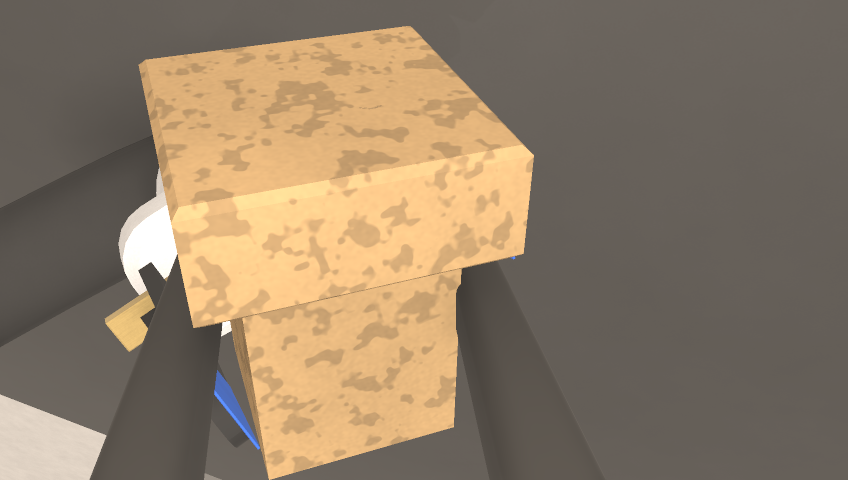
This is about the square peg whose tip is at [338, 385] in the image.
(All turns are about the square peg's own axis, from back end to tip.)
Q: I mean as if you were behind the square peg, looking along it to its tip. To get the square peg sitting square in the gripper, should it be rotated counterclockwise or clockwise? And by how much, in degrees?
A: clockwise, 13.6 degrees
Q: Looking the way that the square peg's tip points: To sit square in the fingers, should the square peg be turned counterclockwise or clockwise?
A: clockwise
